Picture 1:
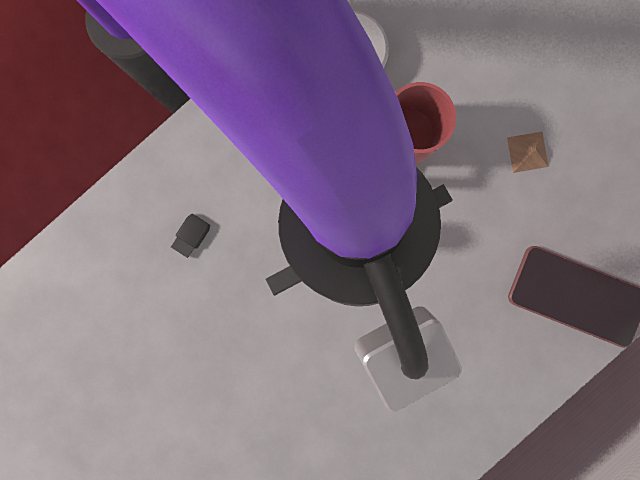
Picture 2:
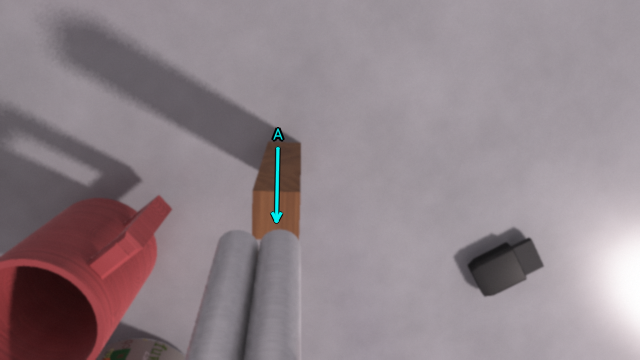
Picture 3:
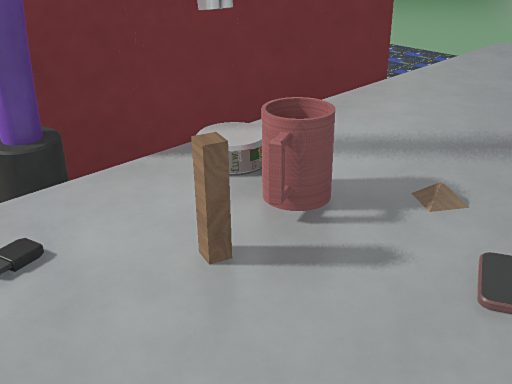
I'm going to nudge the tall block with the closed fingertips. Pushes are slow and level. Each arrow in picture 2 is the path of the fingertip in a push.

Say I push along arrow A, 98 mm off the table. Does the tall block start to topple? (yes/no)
yes
